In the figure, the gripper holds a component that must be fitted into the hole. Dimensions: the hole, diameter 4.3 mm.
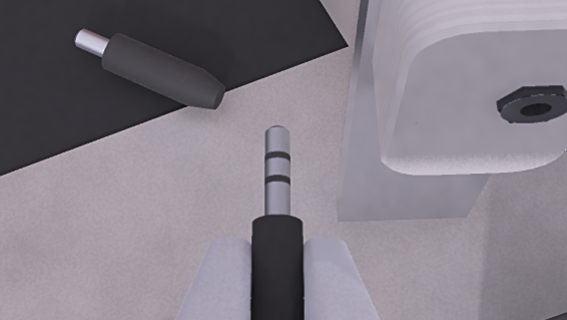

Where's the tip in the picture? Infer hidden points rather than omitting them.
x=277, y=129
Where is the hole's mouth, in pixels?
x=535, y=109
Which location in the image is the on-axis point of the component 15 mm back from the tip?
x=277, y=231
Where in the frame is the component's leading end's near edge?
x=276, y=125
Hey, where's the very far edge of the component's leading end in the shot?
x=278, y=133
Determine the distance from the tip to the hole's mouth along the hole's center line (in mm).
0.3
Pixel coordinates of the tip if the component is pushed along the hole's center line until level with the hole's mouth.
x=277, y=127
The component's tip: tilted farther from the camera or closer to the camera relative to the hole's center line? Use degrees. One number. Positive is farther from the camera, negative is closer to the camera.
5
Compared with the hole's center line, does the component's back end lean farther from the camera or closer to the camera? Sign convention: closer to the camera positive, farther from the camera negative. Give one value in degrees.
5
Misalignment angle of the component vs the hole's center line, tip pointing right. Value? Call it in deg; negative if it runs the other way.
1
